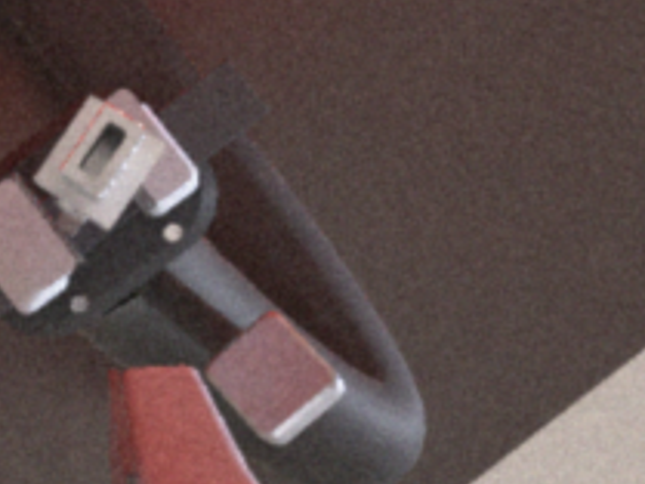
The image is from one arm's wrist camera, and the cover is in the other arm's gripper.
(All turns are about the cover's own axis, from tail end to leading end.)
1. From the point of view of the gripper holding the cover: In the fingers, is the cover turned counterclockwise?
No
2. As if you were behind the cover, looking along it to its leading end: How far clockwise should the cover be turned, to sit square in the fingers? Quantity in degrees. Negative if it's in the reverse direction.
-18.0
